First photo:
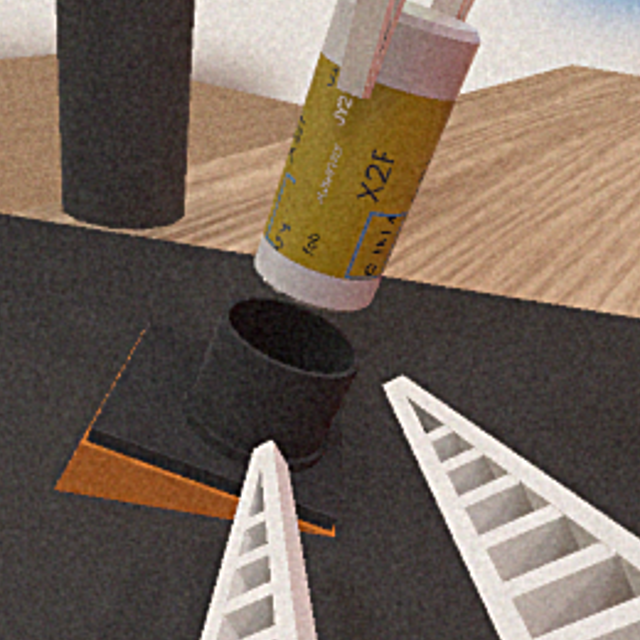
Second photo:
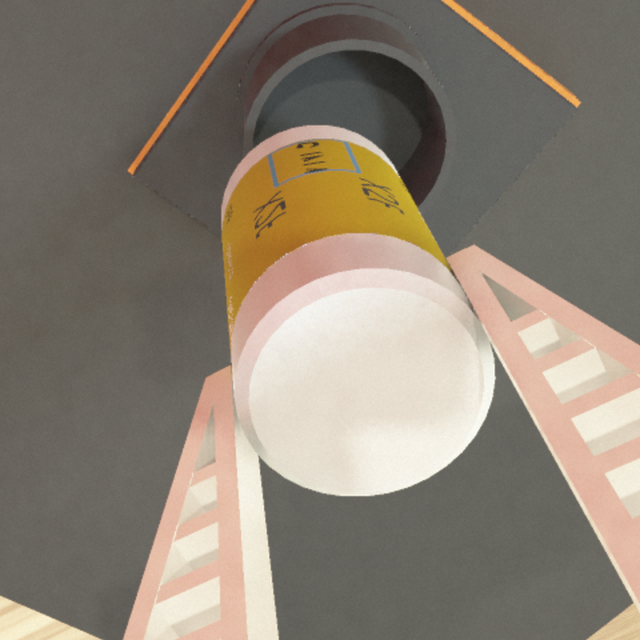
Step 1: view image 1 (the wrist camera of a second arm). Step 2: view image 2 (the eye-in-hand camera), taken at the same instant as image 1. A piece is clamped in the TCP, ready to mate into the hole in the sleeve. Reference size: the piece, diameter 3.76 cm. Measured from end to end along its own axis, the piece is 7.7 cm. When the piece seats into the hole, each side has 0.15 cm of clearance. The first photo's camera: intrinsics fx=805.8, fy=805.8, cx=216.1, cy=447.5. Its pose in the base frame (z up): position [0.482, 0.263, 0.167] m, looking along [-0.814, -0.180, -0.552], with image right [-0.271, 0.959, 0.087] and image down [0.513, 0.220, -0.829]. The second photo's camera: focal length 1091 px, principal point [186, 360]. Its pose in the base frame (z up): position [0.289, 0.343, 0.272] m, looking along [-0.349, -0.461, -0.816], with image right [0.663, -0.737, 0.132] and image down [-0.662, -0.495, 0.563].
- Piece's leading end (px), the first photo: [311, 284]
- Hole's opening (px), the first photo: [292, 334]
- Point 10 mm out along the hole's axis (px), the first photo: [305, 305]
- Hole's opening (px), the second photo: [348, 147]
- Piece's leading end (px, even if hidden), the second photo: [311, 212]
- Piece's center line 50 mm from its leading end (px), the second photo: [342, 314]
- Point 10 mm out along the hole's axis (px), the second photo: [352, 161]
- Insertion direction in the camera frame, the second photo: [0.06, -0.45, 0.89]
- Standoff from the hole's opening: 12 mm
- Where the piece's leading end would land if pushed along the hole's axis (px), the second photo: [309, 193]
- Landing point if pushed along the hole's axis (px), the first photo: [296, 317]
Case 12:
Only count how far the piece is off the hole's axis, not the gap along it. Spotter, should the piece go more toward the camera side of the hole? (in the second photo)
Yes
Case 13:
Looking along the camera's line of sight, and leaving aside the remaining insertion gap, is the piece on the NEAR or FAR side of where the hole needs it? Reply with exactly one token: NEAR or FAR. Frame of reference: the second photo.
FAR
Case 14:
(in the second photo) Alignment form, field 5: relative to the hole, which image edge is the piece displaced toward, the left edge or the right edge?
Left edge
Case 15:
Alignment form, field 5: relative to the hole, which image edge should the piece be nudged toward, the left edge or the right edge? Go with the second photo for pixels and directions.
Right edge
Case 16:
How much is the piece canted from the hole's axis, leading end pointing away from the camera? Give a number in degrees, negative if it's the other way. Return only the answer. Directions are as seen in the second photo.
-1
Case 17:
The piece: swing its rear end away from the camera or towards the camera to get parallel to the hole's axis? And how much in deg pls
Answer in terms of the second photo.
Towards, 1°
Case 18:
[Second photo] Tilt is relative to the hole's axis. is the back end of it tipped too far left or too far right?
right
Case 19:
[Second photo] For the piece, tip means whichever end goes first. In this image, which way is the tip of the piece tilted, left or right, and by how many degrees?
Left, 3 degrees
